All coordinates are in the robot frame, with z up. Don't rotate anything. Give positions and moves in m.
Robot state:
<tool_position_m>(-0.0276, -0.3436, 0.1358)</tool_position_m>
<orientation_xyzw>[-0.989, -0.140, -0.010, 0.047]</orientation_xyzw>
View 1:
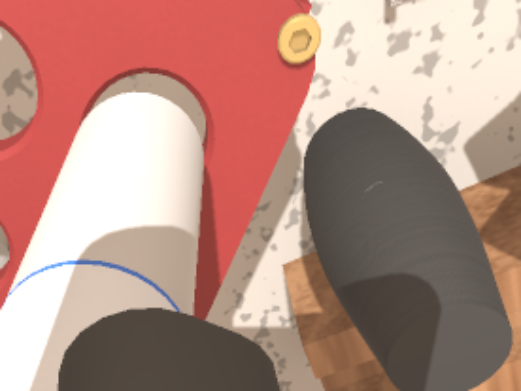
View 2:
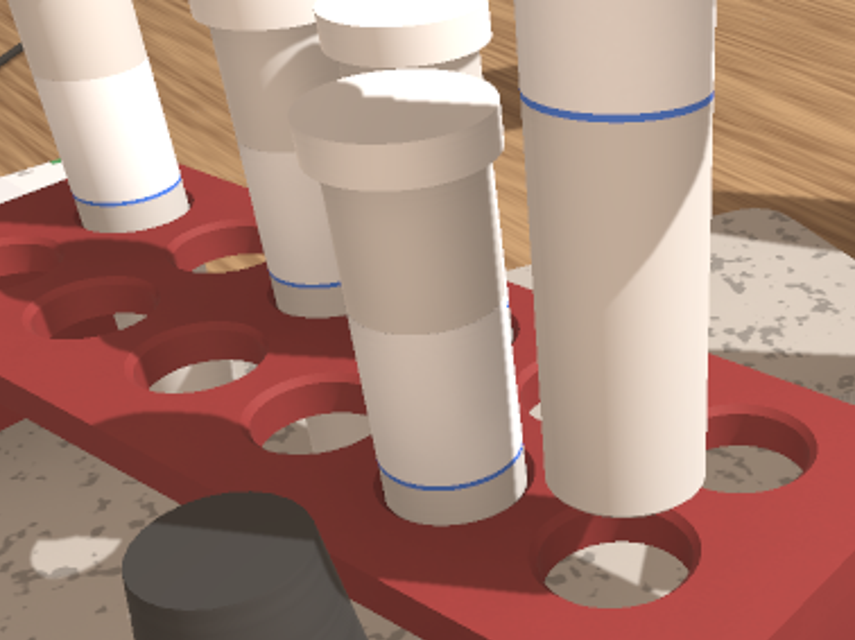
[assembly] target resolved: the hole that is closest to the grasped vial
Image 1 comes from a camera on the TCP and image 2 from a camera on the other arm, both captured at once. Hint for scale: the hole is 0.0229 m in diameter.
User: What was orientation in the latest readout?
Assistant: [-0.989, -0.140, -0.010, 0.047]

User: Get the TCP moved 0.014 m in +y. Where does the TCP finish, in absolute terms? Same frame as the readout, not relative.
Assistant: (-0.0276, -0.3296, 0.1358)
